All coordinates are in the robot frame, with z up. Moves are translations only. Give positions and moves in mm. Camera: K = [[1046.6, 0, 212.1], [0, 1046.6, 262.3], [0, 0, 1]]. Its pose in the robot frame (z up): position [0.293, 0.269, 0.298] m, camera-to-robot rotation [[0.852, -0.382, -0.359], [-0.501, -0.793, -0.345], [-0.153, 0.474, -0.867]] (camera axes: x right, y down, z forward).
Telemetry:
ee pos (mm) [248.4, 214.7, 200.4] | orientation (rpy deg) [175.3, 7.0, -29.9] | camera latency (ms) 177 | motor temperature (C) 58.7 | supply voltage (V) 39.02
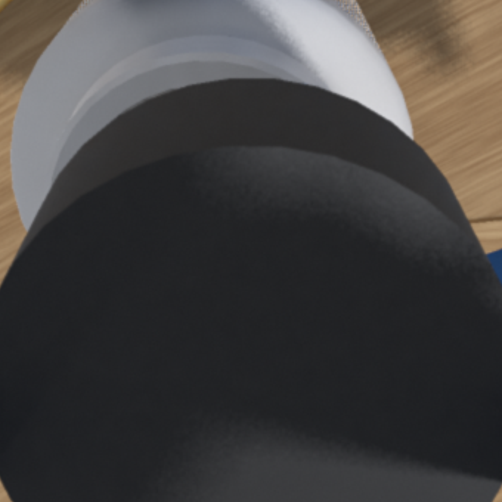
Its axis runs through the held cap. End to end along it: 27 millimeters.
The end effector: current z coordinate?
200.4

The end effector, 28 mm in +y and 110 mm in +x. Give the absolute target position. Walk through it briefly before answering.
Now at [248.4, 214.7, 200.4]
Move by [110.0, 28.0, 0.0]
x: 248.4 + 110.0 = 358.4
y: 214.7 + 28.0 = 242.7
z: 200.4 + 0.0 = 200.4
Answer: [358.4, 242.7, 200.4]

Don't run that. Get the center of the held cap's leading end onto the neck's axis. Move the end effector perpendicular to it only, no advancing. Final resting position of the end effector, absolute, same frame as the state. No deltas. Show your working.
Now at [248.4, 214.7, 200.4]
Move by [-5.8, 2.8, 0.8]
x: 248.4 - 5.8 = 242.6
y: 214.7 + 2.8 = 217.5
z: 200.4 + 0.8 = 201.2
Answer: [242.6, 217.5, 201.2]
